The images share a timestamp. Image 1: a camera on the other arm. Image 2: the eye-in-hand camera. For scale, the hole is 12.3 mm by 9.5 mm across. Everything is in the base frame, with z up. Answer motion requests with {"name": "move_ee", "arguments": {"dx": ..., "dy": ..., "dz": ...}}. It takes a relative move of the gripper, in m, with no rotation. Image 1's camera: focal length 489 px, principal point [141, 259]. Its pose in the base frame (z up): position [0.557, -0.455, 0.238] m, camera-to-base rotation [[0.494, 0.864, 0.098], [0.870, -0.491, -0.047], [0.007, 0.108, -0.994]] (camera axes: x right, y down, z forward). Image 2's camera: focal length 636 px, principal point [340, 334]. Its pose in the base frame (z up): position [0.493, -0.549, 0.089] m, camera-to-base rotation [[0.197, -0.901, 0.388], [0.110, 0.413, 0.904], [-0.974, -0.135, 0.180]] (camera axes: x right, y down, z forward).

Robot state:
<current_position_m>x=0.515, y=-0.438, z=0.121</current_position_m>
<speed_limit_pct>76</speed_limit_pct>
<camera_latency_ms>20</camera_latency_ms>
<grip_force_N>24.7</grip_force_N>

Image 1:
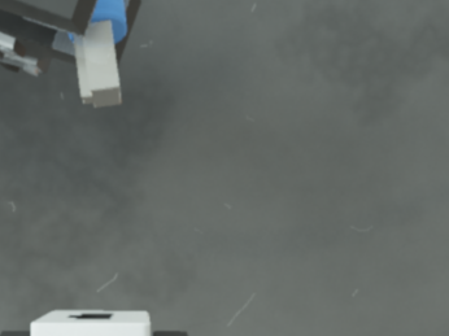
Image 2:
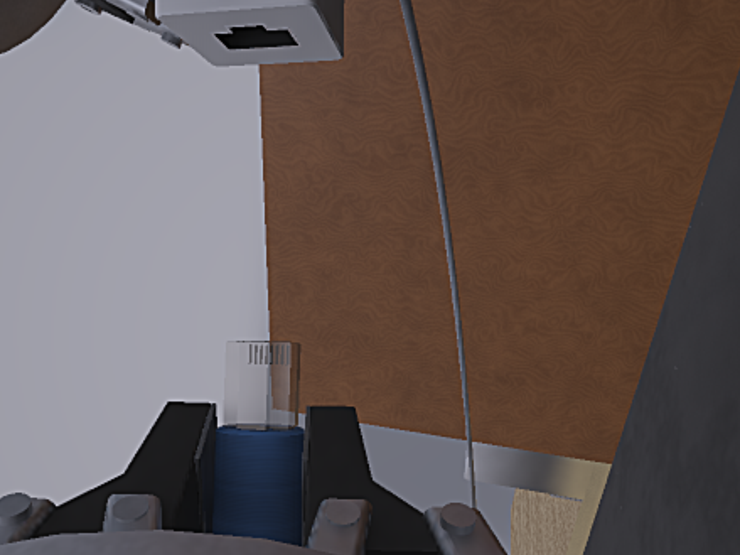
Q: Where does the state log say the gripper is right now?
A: x=0.515, y=-0.438, z=0.121
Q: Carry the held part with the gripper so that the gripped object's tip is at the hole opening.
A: {"name": "move_ee", "arguments": {"dx": 0.042, "dy": -0.027, "dz": 0.006}}
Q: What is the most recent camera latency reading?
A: 20 ms
